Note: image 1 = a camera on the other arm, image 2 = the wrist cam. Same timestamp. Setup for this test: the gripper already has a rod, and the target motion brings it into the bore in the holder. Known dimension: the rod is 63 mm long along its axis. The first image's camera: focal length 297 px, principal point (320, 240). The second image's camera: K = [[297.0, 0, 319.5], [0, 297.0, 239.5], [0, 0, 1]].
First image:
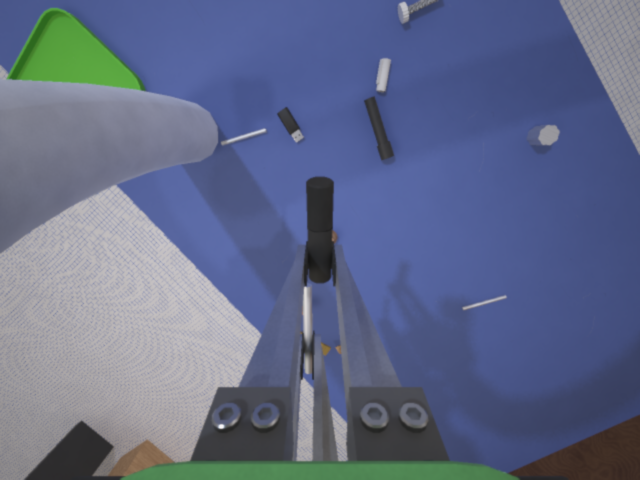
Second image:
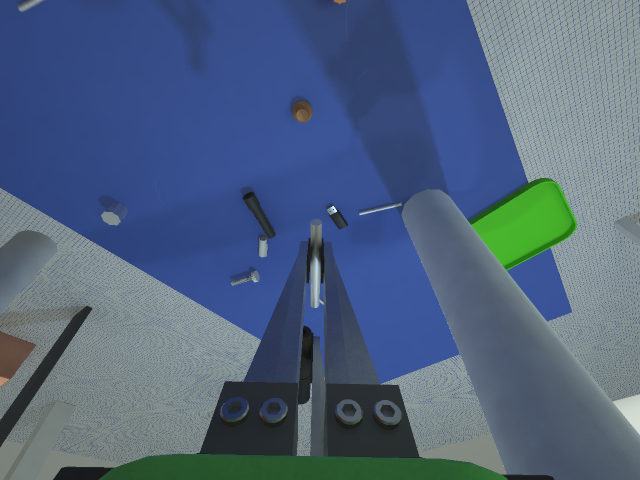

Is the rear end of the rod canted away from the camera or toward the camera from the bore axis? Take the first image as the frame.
Toward

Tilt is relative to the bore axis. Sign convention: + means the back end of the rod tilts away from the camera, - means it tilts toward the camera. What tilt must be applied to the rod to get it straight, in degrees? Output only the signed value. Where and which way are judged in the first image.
+16

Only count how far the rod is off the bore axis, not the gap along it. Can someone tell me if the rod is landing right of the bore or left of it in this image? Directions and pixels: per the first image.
It's landing left of it.

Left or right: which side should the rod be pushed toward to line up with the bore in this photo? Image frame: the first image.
right

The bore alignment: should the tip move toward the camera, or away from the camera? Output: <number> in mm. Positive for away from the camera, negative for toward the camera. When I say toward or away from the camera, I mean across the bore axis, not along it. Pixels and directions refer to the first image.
-9

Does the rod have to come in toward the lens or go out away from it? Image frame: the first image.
in
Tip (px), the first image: (307, 285)
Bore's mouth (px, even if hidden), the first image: (320, 276)
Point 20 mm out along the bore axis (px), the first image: (320, 302)
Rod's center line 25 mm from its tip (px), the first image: (307, 321)
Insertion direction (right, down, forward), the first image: [0.00, -0.83, -0.55]
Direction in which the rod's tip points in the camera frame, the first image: [-0.01, -0.95, -0.30]
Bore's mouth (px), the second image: (301, 331)
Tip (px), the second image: (314, 304)
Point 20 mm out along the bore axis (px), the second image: (301, 304)
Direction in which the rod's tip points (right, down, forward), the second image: [-0.02, 0.77, 0.63]
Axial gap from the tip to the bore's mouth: 14 mm
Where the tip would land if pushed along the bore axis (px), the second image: (314, 322)
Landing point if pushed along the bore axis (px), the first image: (306, 266)
